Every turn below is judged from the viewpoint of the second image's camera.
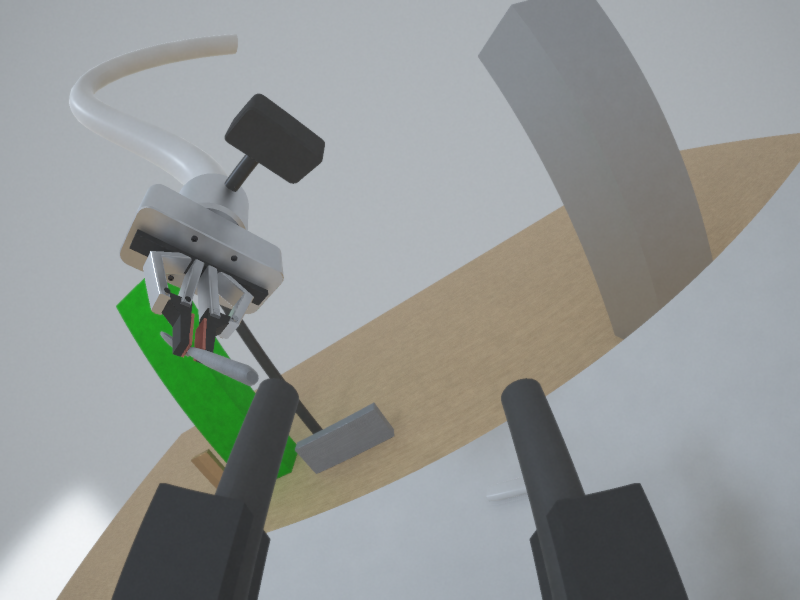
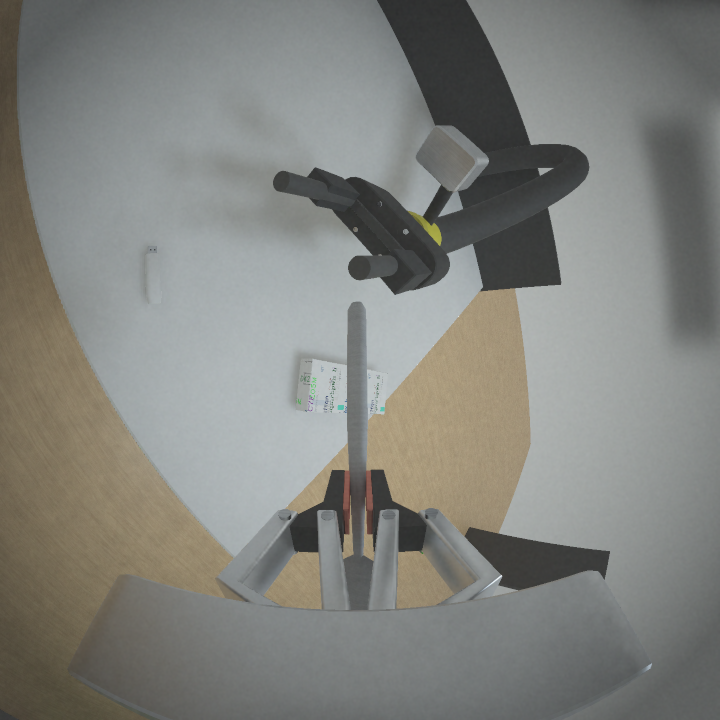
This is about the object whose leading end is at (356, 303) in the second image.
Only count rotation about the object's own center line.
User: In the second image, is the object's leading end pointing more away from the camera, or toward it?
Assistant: away
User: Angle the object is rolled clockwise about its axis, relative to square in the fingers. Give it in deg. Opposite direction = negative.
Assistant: -20.7
